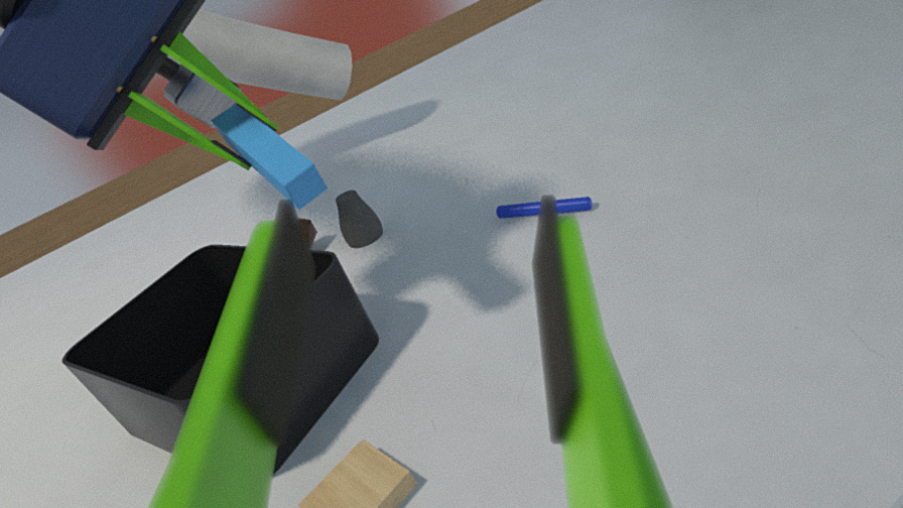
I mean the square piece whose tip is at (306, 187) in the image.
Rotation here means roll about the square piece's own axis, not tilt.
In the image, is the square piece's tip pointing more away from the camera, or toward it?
toward

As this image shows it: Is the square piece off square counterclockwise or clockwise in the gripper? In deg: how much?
22 degrees clockwise
